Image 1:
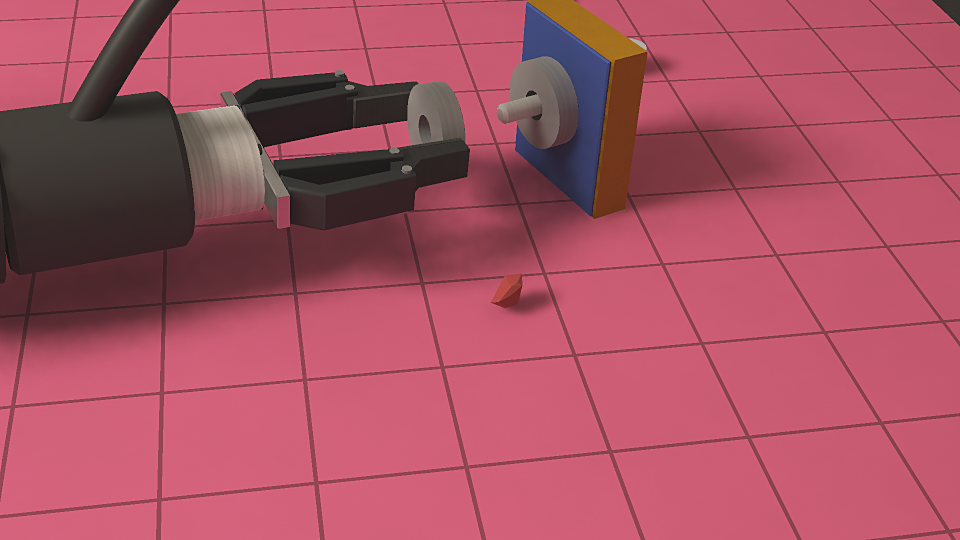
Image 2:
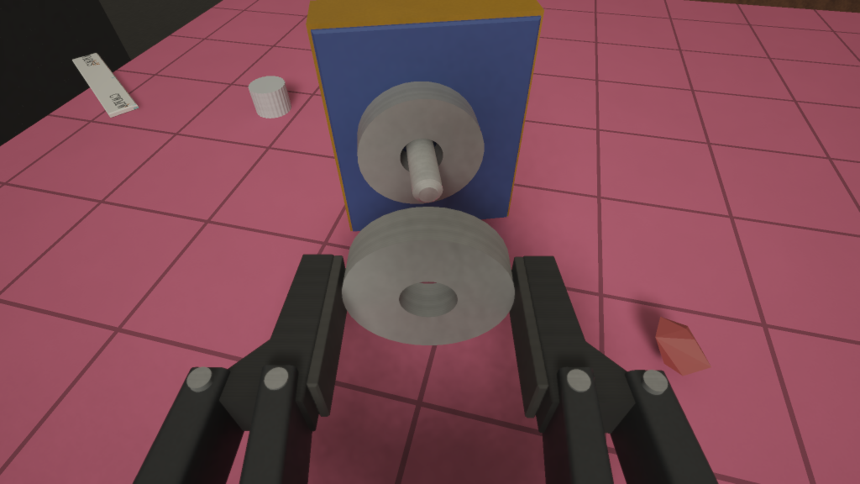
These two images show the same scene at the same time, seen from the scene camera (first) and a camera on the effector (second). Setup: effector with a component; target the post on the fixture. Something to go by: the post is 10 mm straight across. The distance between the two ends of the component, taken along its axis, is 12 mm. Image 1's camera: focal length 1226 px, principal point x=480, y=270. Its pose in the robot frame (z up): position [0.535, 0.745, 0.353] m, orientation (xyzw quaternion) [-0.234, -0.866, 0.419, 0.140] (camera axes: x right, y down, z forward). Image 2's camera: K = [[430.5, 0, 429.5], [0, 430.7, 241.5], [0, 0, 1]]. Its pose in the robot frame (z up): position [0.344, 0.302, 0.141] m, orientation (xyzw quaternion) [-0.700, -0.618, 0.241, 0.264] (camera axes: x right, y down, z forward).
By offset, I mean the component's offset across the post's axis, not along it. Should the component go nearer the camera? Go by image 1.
Yes

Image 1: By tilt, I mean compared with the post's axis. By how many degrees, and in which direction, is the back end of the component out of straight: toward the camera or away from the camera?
4°, away from the camera

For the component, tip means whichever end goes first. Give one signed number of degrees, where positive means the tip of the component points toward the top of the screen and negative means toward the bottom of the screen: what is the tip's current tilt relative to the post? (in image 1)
-6

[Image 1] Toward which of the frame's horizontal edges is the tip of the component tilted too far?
Toward the bottom edge
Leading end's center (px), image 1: x=446, y=127
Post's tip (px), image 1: x=499, y=114
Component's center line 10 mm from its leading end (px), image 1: x=427, y=130
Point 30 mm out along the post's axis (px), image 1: x=447, y=129
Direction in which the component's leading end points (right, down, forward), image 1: [0.91, -0.19, 0.38]
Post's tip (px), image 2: x=428, y=194
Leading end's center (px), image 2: x=428, y=266
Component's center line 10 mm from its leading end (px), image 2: x=428, y=295
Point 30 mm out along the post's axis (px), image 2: x=441, y=267
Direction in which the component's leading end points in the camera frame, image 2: [0.00, -0.72, 0.70]
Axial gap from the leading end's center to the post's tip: 28 mm
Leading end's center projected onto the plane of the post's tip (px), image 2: x=418, y=198
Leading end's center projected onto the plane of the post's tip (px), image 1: x=496, y=113

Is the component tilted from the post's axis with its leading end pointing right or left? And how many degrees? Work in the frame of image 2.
Right, 7°
